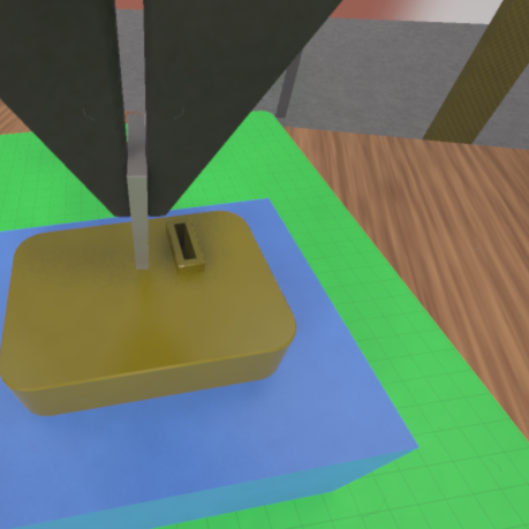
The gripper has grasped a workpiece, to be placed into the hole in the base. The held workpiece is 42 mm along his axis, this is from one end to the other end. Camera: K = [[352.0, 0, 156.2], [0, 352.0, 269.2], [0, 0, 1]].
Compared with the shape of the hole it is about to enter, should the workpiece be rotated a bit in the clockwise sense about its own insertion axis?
No
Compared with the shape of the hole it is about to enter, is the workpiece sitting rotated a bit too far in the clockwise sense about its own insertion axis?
Yes
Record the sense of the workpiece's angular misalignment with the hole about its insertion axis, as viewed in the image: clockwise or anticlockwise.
clockwise
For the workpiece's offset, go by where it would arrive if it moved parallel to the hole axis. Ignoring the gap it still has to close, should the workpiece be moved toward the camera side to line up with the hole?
No
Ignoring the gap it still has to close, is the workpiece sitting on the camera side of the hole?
Yes
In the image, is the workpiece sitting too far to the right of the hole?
No
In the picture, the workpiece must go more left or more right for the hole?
More right
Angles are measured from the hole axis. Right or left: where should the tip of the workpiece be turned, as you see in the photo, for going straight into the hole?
right
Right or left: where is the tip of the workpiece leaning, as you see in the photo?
left
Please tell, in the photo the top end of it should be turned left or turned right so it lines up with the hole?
left
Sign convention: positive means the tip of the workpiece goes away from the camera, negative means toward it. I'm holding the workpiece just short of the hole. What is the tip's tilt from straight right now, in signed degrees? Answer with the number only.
16
